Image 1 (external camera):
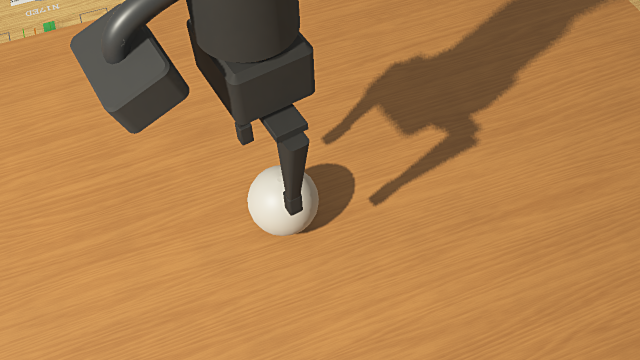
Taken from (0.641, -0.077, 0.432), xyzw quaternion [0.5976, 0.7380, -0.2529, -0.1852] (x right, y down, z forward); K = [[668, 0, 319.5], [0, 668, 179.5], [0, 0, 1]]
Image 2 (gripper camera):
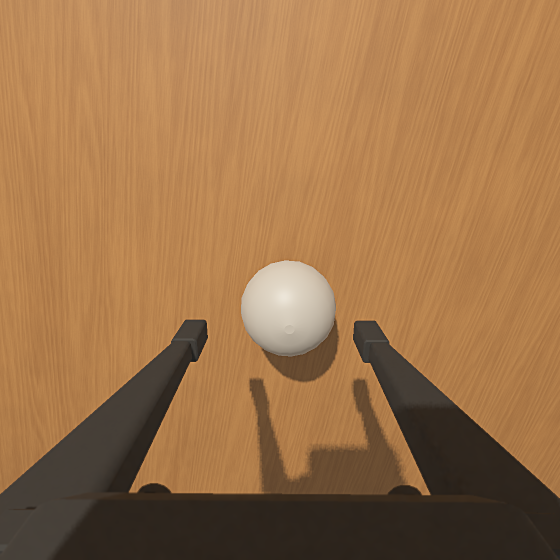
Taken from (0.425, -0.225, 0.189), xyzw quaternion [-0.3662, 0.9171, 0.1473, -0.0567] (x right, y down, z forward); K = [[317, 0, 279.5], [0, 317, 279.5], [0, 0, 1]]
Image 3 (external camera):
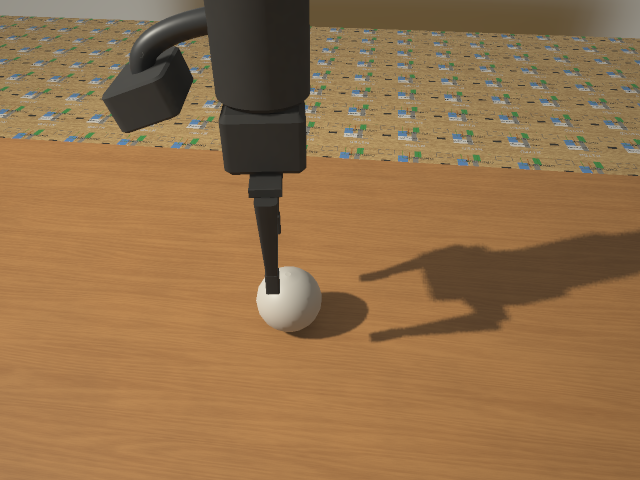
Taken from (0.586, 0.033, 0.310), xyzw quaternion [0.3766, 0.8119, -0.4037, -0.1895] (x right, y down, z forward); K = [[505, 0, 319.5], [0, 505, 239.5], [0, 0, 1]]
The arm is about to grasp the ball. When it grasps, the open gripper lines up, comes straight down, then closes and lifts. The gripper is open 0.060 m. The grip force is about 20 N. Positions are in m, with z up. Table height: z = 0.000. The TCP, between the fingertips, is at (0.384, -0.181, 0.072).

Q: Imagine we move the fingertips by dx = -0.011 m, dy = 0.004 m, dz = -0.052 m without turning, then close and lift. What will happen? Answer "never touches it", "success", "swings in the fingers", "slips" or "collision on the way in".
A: success

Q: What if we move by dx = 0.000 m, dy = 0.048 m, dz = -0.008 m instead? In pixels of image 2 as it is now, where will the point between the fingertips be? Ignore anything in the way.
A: (209, 388)

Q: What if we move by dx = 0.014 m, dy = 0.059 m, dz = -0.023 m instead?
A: (182, 367)

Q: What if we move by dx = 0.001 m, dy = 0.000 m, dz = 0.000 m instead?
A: (278, 328)
